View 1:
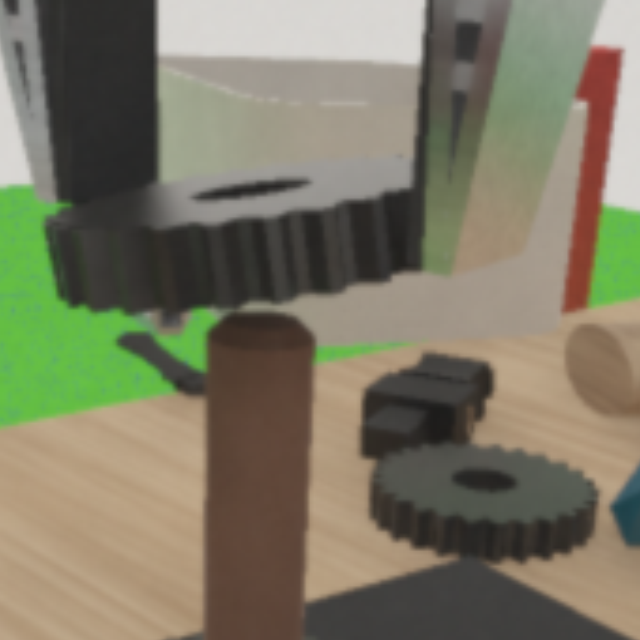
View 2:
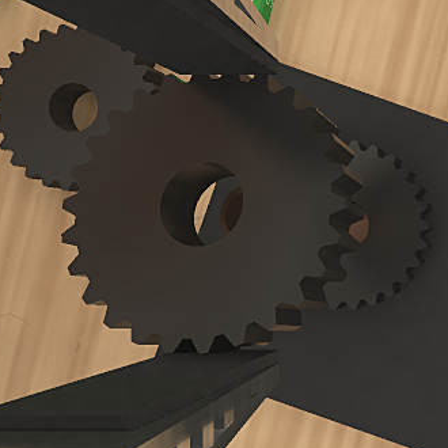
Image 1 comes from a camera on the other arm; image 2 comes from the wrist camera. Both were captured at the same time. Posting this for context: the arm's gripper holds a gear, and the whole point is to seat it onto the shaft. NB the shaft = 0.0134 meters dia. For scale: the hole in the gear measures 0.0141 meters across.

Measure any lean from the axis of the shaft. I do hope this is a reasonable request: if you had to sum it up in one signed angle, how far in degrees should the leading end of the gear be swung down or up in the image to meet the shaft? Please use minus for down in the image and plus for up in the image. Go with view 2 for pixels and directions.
+8.8°
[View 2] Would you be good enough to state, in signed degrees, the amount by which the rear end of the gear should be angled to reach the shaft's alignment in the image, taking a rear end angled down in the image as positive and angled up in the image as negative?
+8.8°
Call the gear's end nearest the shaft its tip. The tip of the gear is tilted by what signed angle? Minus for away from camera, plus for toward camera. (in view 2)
+4.8°
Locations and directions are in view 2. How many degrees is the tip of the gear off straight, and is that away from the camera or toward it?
4.8°, toward the camera
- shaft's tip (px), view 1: [261, 319]
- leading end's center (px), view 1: [261, 265]
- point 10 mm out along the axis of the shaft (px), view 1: [263, 233]
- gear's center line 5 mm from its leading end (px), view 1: [255, 221]
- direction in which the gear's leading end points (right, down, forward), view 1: [0.12, 0.89, 0.45]
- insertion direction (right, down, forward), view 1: [-0.05, 0.88, 0.48]
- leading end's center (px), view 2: [232, 214]
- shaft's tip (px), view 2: [249, 216]
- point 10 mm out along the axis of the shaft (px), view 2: [220, 214]
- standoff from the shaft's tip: 6 mm
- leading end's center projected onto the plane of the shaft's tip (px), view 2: [249, 216]
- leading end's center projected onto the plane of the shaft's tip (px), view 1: [260, 319]
